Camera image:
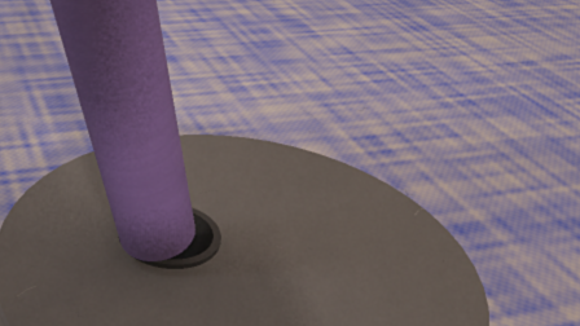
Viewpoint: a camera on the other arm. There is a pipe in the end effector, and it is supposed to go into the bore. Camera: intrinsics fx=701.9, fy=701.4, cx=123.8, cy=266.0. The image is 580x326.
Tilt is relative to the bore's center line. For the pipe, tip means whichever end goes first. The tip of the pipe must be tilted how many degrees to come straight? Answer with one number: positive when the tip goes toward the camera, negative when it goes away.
+11°

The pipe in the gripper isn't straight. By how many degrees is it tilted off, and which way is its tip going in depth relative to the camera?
11°, tip away from the camera

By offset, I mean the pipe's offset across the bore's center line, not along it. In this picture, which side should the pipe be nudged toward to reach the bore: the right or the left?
It should be nudged toward the right.

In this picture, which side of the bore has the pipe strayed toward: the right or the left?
It has strayed toward the left.

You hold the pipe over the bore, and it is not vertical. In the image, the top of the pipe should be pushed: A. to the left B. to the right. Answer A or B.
B

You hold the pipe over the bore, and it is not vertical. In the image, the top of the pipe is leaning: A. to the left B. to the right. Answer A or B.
A

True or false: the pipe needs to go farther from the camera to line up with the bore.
True
